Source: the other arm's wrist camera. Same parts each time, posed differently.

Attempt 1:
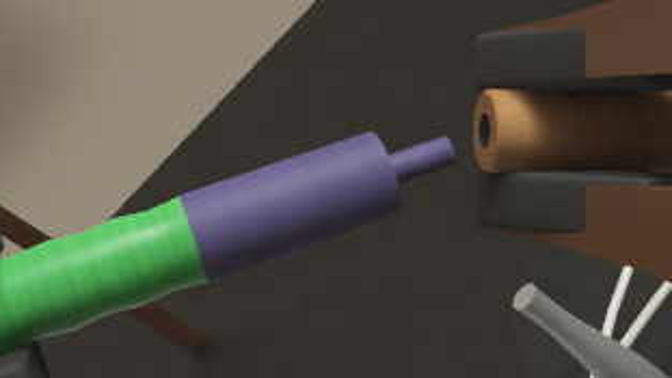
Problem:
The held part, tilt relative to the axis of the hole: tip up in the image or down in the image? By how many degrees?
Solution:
up, 18 degrees

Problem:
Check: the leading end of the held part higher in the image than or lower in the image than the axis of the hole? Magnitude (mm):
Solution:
lower, 3 mm

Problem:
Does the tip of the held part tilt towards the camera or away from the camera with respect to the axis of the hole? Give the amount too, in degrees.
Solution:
away, 2 degrees

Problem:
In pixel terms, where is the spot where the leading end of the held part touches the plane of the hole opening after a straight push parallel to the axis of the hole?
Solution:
(467,150)

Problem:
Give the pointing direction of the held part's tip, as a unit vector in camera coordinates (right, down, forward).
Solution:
[0.91, -0.31, 0.28]

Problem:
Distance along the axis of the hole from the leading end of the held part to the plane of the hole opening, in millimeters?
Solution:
3 mm

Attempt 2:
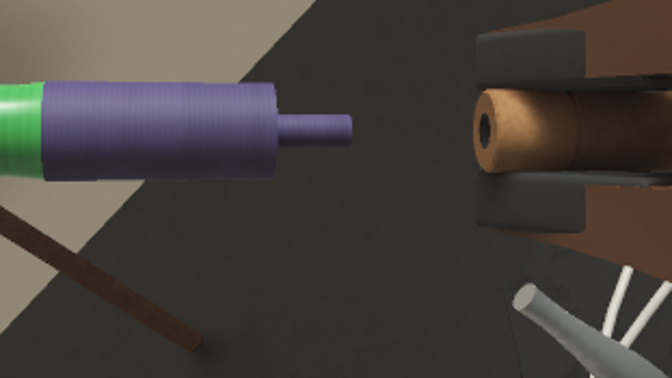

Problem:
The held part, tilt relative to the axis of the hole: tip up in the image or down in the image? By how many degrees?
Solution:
0 degrees

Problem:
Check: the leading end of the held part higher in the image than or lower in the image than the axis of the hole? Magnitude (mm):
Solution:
0 mm

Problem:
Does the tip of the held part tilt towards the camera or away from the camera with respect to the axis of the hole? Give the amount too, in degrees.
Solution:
0 degrees

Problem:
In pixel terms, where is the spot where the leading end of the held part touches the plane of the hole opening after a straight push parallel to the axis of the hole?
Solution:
(484,131)

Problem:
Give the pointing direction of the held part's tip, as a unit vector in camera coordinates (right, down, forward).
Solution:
[0.97, 0.00, 0.26]

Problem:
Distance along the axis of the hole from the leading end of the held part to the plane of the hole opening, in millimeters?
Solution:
18 mm

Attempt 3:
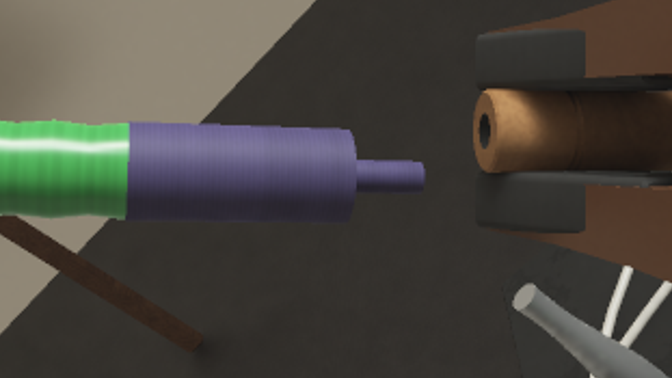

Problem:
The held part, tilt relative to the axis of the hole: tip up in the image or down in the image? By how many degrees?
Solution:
down, 2 degrees

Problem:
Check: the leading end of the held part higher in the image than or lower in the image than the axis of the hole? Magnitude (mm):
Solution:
lower, 6 mm

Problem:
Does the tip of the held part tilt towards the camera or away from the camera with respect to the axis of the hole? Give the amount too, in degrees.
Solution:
away, 2 degrees

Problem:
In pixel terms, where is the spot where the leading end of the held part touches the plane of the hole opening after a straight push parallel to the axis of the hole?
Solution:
(485,177)

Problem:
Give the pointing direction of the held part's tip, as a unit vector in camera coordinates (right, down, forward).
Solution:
[0.96, 0.04, 0.28]

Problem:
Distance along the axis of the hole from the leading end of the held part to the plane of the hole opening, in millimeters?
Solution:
9 mm

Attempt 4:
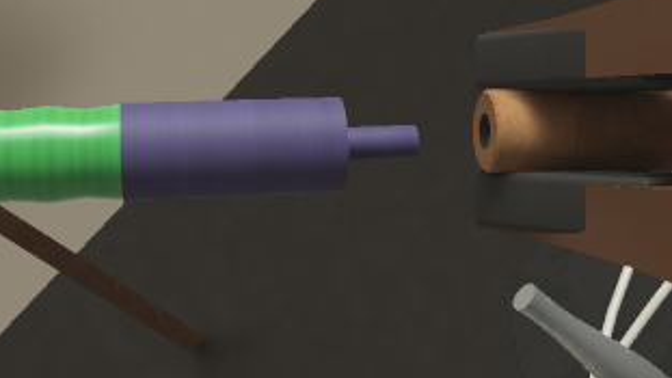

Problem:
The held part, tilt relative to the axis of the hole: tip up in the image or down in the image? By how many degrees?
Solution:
up, 2 degrees

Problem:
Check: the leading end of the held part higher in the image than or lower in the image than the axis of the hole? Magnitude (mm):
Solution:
lower, 1 mm

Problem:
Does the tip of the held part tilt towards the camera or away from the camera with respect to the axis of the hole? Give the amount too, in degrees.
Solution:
towards, 1 degree

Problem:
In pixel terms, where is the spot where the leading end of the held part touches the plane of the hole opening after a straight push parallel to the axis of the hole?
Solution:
(484,141)

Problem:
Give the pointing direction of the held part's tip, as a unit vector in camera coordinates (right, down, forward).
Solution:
[0.97, -0.03, 0.25]

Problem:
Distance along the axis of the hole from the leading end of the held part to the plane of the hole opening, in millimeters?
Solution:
9 mm

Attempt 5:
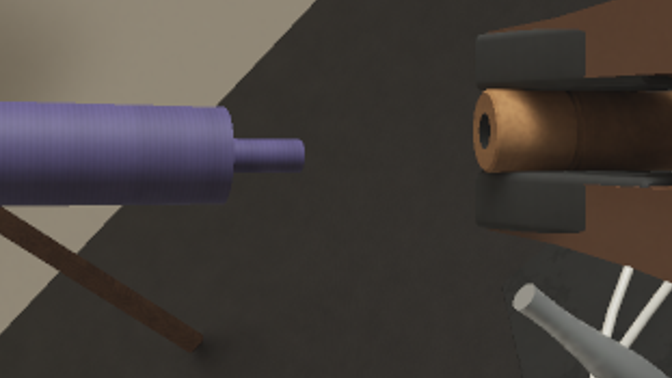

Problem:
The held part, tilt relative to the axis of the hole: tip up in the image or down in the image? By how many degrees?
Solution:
down, 1 degree

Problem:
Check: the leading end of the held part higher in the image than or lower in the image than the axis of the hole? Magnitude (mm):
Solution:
lower, 3 mm

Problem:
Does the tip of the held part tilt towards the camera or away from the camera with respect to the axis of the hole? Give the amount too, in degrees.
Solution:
away, 8 degrees

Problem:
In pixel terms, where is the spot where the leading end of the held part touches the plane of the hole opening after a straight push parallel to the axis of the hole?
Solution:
(483,155)

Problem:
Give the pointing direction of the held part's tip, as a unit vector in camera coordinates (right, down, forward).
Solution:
[0.92, 0.02, 0.40]

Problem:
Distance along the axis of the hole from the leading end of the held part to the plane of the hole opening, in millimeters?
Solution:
24 mm
